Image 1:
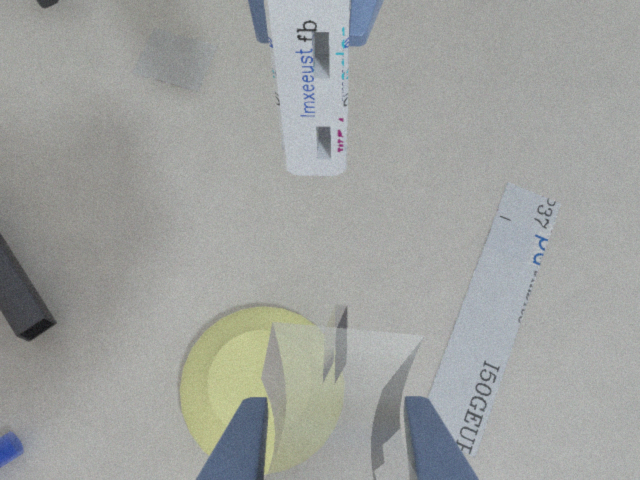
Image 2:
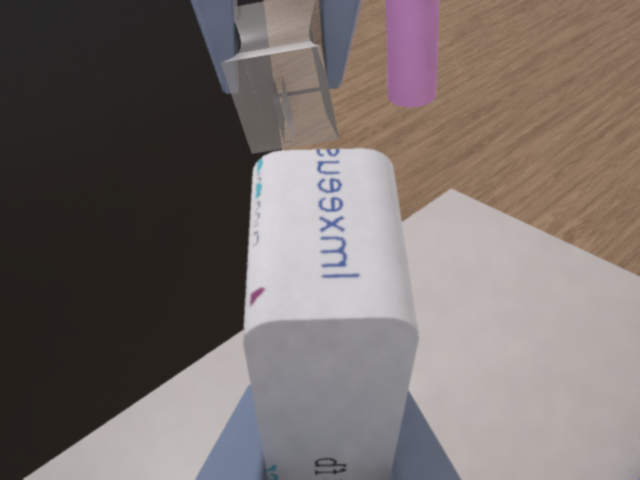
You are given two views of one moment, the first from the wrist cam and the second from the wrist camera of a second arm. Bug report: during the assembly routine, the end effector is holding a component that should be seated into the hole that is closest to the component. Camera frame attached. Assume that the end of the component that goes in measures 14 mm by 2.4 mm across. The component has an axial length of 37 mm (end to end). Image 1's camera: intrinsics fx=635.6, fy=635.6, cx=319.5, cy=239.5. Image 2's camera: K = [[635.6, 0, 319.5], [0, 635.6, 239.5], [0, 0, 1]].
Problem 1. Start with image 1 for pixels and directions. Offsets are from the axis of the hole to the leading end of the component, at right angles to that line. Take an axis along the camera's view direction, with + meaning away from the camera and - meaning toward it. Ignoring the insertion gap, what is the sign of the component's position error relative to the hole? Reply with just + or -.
+

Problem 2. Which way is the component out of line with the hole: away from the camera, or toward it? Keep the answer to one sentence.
It is out of line away from the camera.

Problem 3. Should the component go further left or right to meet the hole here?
left

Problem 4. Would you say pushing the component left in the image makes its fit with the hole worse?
No

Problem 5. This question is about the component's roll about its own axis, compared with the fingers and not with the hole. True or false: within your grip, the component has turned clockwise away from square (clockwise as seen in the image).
True

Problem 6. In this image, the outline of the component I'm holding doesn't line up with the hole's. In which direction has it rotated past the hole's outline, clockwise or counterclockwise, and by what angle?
Clockwise, 9.6°.

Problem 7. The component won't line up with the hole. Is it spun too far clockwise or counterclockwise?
It's spun 9.6° too far clockwise.
